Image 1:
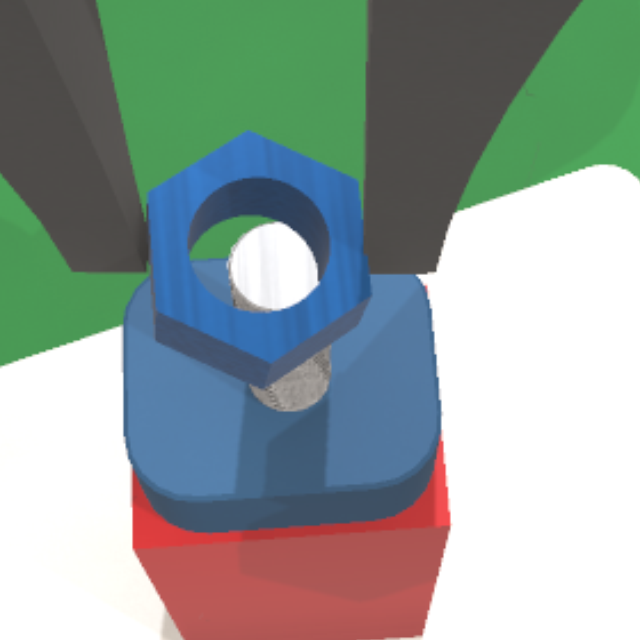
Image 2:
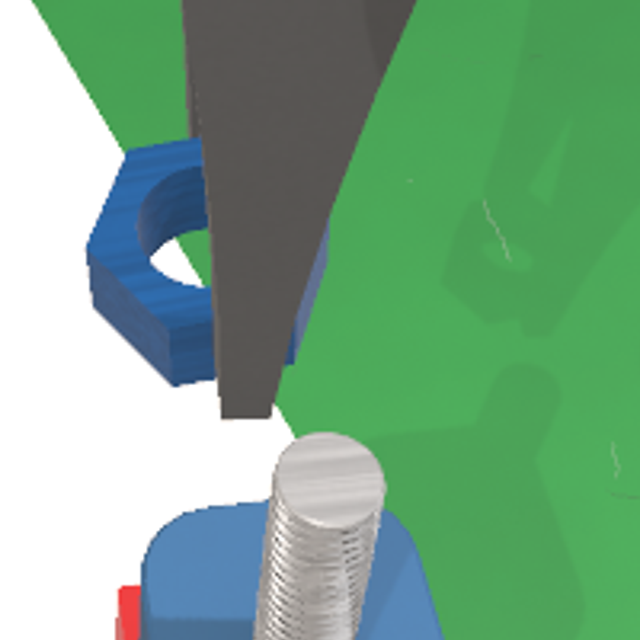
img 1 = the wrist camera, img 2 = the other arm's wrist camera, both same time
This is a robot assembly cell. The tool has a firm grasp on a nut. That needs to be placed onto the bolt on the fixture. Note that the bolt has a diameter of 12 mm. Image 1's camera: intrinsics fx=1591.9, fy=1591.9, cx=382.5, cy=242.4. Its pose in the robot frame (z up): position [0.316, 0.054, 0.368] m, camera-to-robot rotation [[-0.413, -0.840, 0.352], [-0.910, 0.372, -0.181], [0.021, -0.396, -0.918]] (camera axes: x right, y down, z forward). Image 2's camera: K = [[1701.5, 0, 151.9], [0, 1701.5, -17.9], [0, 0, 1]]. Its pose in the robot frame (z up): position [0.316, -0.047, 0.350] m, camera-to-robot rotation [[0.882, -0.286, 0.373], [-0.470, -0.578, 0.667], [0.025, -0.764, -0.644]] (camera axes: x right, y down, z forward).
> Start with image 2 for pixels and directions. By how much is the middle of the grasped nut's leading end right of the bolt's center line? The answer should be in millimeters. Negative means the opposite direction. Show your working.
Leading end at [210, 286], bolt at [329, 477]
Gap along the axis ≈ 30.0 mm
Pushed straight on, it lands at [197, 474]
Its miss has a component of 131.9 px left
Scale that way ≈ 9.67 px/mm
Offset = 131.9 / 9.67 = 13.6 mm
Answer: -13.6
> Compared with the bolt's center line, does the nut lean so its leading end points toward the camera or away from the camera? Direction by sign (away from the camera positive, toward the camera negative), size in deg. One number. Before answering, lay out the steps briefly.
If it were straight, the nut would be seen about 40° from end-on
It's seen about 32° from end-on
Its top leans 40 - 32 = 8° toward the camera, so its leading end points away from the camera
Answer: 8
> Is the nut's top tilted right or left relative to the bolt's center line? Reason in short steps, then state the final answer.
Leading end at [210, 286]
10 mm back along its center line: [209, 225]
If it were straight, that would be at [215, 213]
The difference has a component of 4.9 px left
At about 11.31 px/mm, that's 4.9 / 11.31 = 0.4 mm
Its top leans asin(0.4 / 10) = 2° that way, so its leading end points right
Answer: Left
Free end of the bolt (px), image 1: [277, 265]
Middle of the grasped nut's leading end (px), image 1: [251, 278]
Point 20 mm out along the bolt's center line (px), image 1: [270, 192]
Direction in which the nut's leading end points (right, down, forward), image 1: [-0.14, 0.33, 0.93]
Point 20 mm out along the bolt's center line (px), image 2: [348, 357]
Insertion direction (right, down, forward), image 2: [-0.02, 0.76, 0.64]
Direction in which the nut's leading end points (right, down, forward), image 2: [0.04, 0.67, 0.74]
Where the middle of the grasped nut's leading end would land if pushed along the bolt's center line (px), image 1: [266, 378]
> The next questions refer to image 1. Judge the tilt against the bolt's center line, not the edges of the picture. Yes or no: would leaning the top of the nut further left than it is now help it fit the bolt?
yes
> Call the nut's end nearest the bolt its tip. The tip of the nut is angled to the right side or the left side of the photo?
It is angled to the left side.
